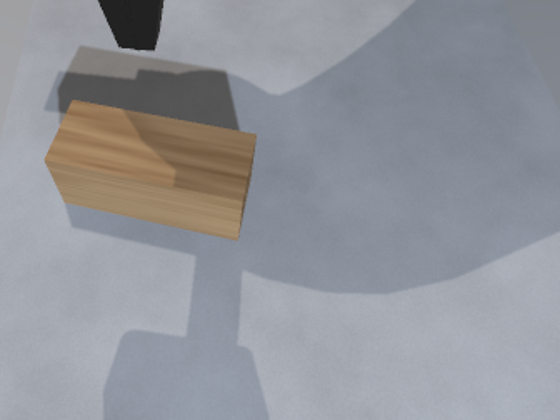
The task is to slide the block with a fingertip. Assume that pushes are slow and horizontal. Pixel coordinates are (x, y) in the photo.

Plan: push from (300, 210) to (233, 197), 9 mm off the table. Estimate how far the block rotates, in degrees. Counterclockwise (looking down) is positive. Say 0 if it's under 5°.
0
